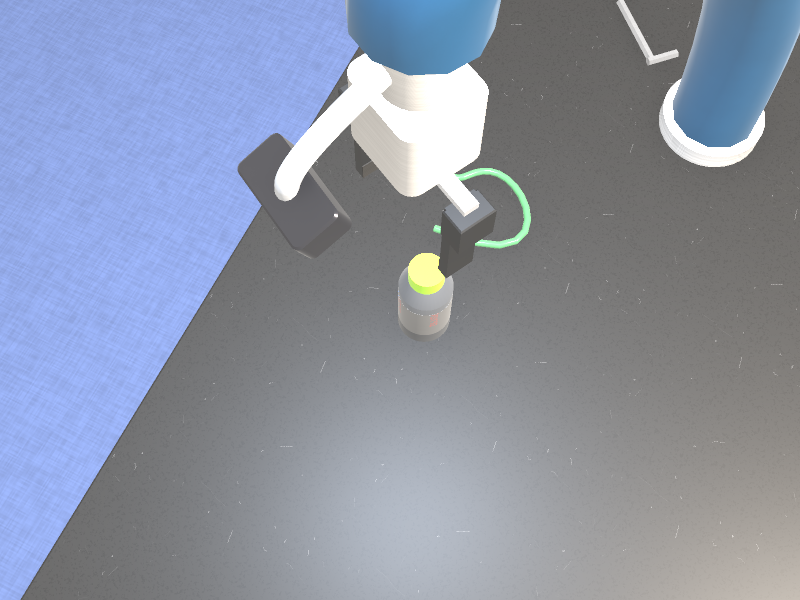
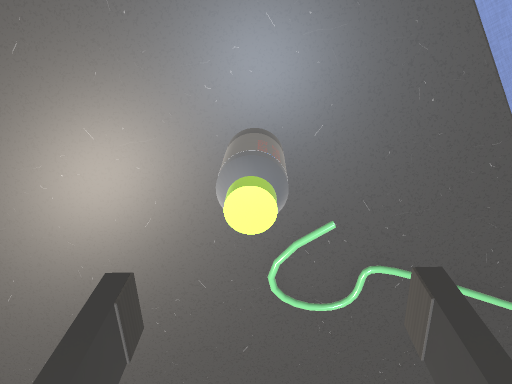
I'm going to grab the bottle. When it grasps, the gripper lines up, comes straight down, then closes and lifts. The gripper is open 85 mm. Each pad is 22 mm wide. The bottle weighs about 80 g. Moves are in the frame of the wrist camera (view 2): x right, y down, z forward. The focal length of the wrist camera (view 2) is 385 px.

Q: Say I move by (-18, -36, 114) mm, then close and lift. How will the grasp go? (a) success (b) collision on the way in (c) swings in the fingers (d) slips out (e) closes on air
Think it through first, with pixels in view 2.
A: Open fingertips: (165, 190) and (304, 187)
Their height above the table: 55 mm
Way in: clear.
The fingers overlap it by 38 mm from their tips.
Width at the pads: 42 mm
Once gripped, the pads press on it head-on.
Weight: about 80 g
Center of mass: (253, 175), 3 mm horizontally from the middle of where it's gripped
The pads can hold that.
Answer: a

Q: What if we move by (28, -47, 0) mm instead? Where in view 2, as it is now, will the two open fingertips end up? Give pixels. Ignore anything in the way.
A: (225, 153) and (495, 145)

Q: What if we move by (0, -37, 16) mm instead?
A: (152, 186) and (390, 180)
